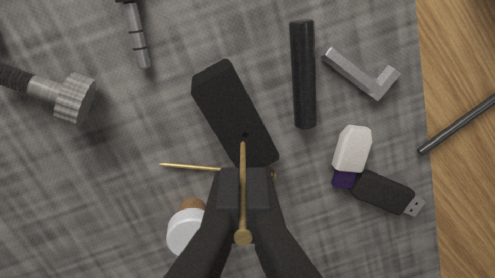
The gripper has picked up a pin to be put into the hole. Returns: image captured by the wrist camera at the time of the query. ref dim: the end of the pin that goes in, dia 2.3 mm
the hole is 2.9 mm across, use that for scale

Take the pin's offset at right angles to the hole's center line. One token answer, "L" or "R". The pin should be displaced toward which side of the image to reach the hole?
R
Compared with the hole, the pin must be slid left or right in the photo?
Right
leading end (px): (243, 141)
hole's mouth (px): (245, 135)
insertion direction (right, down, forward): [-0.12, -0.39, 0.91]
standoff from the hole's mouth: 6.1 mm
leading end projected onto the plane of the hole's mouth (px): (241, 135)
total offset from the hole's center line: 1.9 mm
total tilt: 6.9°
